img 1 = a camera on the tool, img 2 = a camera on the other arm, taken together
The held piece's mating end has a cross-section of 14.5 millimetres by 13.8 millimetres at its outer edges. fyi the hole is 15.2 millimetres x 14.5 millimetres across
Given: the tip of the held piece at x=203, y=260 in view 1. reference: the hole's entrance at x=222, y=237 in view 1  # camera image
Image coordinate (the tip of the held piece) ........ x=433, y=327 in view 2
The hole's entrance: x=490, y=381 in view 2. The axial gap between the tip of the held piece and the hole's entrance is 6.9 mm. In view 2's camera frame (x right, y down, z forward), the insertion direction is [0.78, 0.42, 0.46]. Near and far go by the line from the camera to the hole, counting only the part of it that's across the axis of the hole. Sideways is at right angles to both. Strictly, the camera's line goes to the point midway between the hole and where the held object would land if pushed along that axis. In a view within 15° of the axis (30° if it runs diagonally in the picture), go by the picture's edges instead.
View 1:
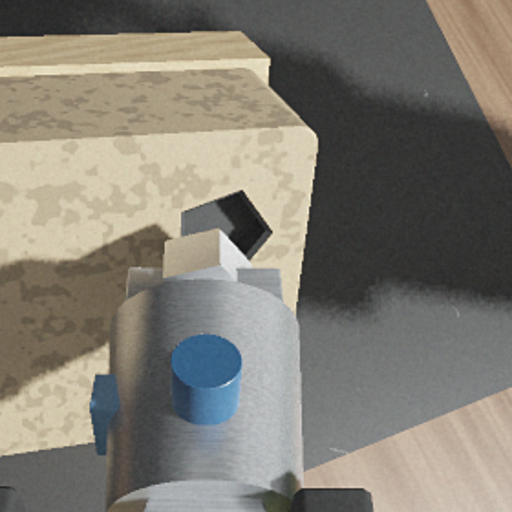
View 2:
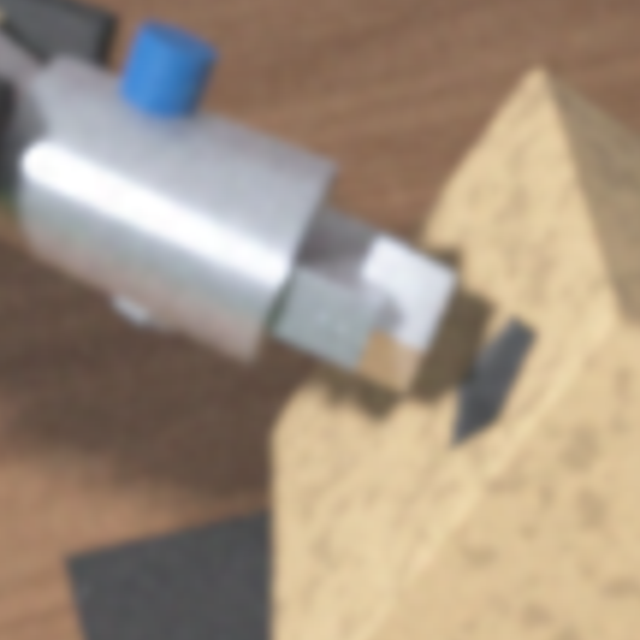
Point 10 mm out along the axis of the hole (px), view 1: x=239, y=267
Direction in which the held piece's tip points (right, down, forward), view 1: [0.00, -0.71, 0.70]
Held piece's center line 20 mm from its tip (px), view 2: x=257, y=248
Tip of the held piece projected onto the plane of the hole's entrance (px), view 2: x=486, y=358
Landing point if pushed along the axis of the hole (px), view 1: x=193, y=239
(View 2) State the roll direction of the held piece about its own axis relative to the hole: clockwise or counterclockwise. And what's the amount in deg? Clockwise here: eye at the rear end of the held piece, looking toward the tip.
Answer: 3° counterclockwise
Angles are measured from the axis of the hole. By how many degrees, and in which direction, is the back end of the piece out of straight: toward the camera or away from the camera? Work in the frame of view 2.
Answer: 17°, away from the camera
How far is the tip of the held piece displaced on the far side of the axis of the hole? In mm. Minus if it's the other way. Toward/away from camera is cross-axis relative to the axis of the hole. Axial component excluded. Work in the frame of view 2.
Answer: 4.7
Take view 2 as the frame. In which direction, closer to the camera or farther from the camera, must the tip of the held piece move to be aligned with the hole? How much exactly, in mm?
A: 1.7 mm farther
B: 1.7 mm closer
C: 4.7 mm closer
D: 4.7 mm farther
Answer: C
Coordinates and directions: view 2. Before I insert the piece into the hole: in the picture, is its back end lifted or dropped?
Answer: Dropped
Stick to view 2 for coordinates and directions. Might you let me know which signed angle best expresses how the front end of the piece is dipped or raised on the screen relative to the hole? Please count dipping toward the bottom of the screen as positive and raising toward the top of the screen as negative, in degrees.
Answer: -6°
